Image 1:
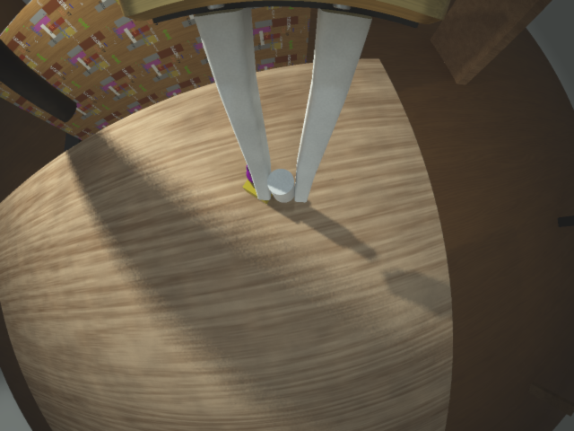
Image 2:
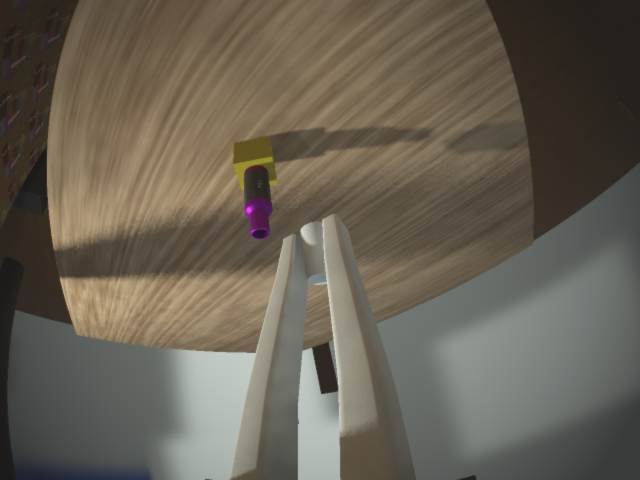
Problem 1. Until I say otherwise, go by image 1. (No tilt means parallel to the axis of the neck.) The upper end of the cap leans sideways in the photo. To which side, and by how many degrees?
Left, 3°
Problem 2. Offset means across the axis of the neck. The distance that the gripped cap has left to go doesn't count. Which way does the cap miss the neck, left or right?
right
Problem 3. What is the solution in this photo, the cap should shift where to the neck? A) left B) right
A
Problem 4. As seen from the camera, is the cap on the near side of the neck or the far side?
near
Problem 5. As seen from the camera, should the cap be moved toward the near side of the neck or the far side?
far
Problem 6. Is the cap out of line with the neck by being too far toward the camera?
Yes
